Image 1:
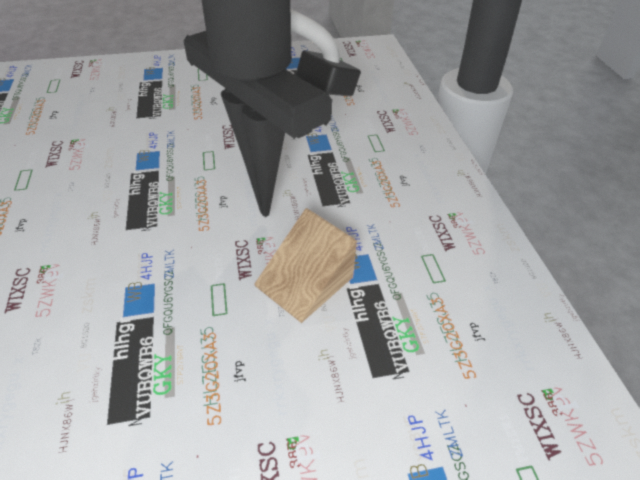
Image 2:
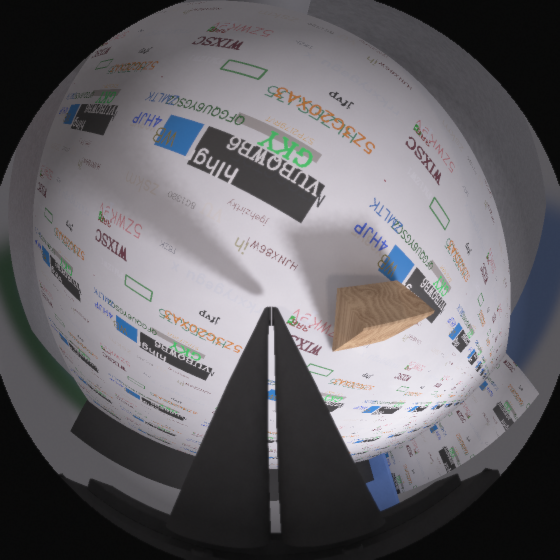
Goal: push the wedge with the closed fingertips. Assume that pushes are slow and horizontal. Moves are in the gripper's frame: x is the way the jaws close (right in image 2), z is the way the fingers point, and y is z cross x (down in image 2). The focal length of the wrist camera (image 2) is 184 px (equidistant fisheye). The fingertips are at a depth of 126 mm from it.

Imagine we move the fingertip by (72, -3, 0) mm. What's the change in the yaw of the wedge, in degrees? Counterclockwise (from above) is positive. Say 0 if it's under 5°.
-26

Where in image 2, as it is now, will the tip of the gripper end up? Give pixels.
(366, 303)

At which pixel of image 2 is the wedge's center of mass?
(374, 319)

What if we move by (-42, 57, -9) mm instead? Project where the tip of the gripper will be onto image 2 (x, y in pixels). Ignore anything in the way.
(222, 368)

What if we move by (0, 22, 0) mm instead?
(271, 333)

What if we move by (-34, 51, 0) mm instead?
(232, 356)

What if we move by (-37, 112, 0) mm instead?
(237, 392)
